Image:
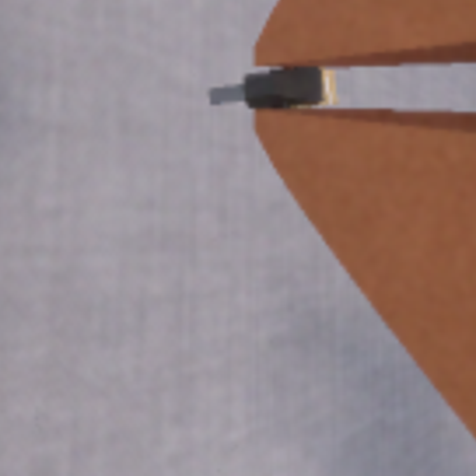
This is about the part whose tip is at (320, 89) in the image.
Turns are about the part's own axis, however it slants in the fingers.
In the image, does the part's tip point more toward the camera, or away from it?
away
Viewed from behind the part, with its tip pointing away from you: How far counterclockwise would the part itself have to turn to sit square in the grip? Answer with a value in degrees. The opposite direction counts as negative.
-7
